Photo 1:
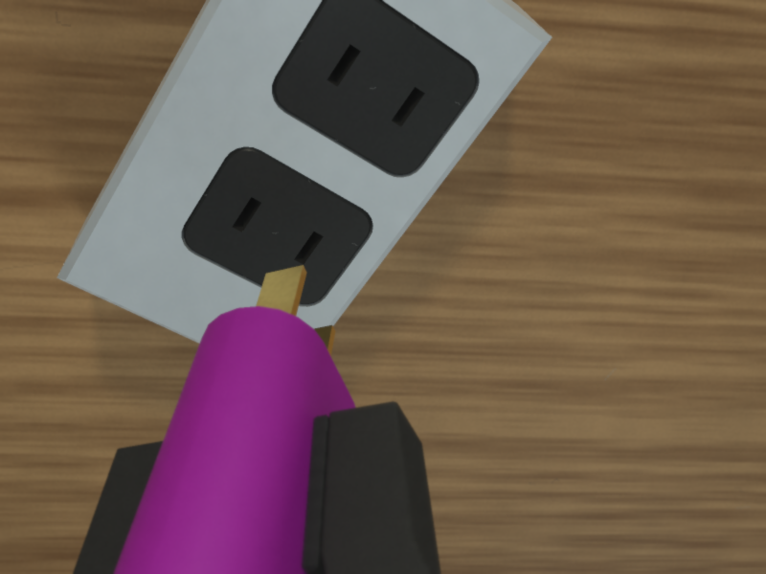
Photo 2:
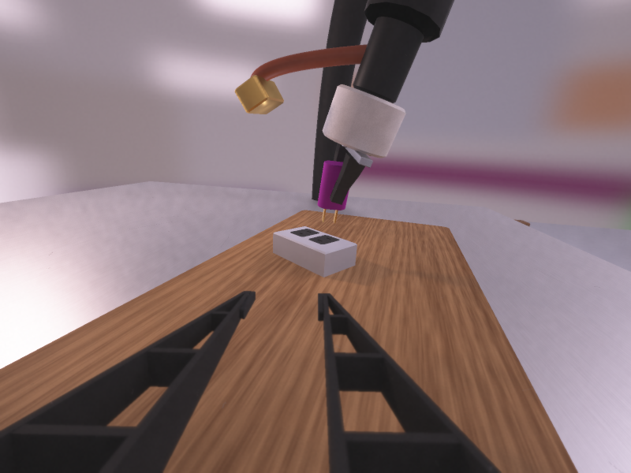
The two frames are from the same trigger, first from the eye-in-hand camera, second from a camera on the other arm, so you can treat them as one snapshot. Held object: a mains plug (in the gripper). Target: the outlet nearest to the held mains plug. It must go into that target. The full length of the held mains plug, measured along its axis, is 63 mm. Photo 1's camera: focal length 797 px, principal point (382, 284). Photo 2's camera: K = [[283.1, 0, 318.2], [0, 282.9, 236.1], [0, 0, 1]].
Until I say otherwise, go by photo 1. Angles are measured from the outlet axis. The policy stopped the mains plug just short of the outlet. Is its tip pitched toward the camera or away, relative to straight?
Its tip is pitched toward the camera.

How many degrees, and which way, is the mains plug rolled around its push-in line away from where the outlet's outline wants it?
37.1° clockwise.

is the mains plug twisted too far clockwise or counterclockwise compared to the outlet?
clockwise

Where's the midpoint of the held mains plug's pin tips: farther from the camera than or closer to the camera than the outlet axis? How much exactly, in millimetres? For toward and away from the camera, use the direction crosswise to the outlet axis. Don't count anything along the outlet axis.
Farther, 3 mm

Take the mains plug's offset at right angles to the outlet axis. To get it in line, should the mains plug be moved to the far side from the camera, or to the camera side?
To the camera side, 3 mm.
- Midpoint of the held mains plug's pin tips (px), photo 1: (302, 301)
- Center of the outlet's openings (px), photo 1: (278, 231)
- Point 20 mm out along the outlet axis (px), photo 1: (275, 290)
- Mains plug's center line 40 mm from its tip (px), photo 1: (250, 513)
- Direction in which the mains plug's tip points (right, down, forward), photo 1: [0.08, -0.63, 0.78]
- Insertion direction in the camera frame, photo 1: [-0.09, -0.52, 0.85]
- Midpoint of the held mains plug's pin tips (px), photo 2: (328, 221)
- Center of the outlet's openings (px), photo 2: (324, 239)
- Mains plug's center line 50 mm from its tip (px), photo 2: (336, 176)
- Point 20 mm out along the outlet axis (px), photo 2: (325, 221)
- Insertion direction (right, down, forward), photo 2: [-0.06, 0.95, 0.30]
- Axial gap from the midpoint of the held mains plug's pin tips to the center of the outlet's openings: 19 mm
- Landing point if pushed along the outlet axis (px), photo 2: (327, 238)
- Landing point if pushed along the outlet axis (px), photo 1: (301, 244)

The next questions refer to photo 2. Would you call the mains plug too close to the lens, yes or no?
No
